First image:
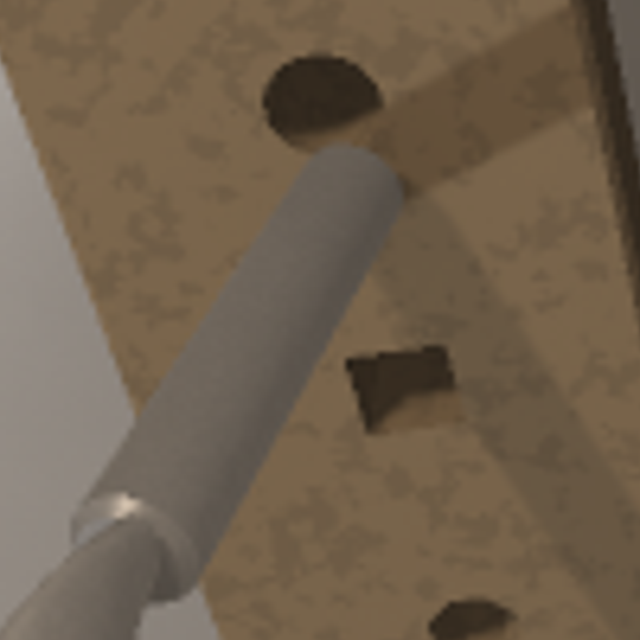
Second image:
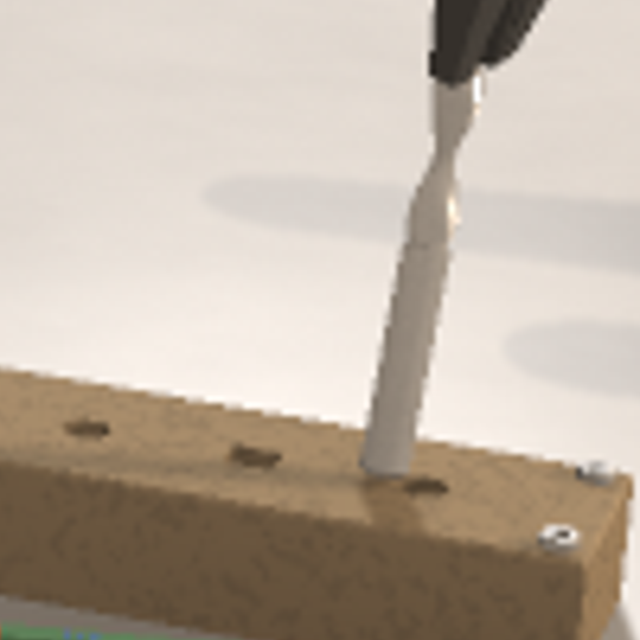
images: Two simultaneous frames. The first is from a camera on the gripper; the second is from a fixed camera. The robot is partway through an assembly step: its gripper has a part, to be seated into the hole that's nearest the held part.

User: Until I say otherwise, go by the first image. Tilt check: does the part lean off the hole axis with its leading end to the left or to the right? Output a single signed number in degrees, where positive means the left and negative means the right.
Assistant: -13
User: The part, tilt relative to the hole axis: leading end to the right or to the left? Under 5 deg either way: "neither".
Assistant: right
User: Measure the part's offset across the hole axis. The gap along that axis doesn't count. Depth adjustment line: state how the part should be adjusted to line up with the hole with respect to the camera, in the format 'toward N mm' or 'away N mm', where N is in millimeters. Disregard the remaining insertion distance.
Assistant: toward 5 mm
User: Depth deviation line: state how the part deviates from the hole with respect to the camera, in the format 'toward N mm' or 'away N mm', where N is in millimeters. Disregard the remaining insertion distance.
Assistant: away 5 mm
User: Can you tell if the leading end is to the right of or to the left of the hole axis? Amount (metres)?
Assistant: right, 0.004 m
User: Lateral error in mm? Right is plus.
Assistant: 4 mm
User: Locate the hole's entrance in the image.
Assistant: [323, 106]
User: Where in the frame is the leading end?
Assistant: [355, 183]
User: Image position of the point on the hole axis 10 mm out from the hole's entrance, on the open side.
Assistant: [303, 186]
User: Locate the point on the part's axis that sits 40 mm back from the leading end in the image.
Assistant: [97, 612]
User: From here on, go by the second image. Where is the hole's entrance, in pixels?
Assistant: [421, 486]
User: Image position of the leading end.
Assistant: [382, 473]
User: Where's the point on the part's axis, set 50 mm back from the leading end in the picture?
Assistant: [444, 158]
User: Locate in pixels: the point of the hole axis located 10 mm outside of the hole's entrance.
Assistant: [428, 425]
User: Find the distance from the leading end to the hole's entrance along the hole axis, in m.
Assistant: 0.001 m
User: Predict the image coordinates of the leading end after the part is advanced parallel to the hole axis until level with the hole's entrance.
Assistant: [381, 482]
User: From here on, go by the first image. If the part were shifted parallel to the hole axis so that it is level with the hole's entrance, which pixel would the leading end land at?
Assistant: [358, 172]
